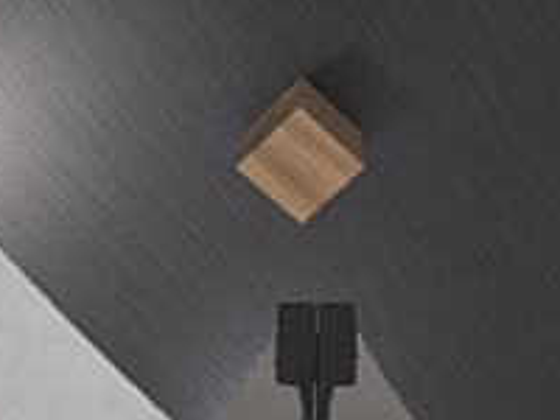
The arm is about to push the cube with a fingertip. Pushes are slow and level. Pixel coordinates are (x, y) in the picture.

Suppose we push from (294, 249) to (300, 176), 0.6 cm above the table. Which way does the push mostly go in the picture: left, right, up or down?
up

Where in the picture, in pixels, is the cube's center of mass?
(301, 148)

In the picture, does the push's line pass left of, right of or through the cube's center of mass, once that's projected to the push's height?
Through it

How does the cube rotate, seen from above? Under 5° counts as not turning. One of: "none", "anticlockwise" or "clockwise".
none
